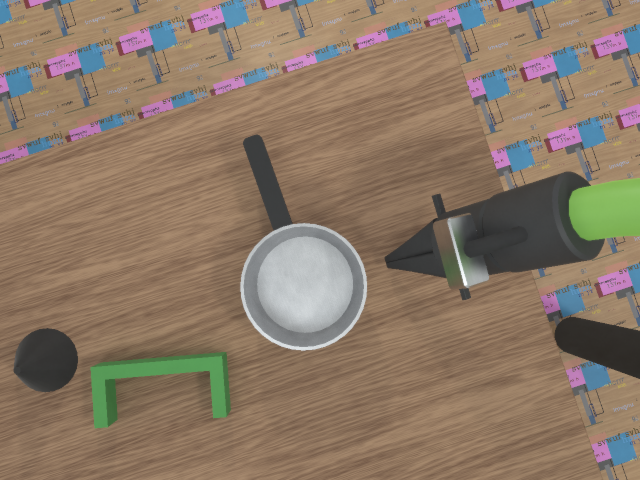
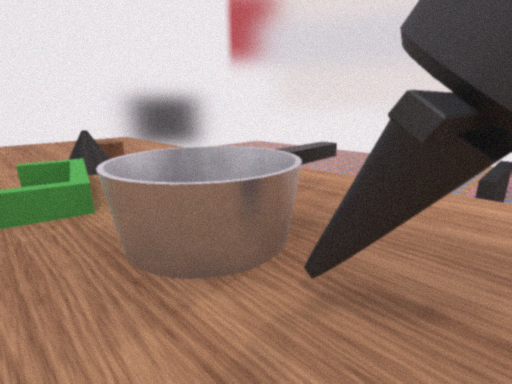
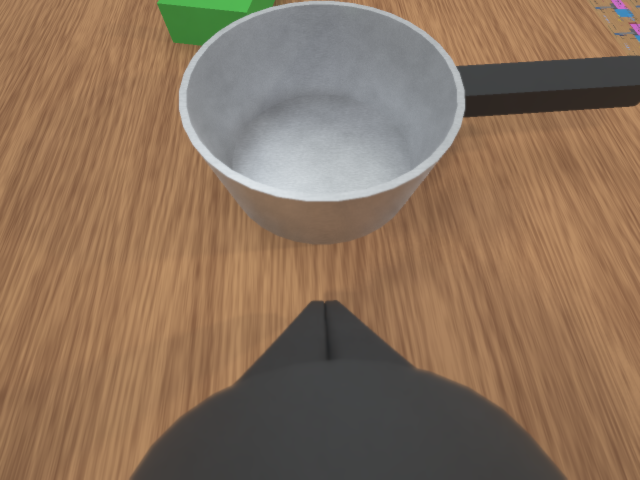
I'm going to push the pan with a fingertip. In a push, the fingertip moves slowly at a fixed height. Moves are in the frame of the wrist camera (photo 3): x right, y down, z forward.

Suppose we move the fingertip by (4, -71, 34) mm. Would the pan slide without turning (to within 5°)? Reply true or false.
true
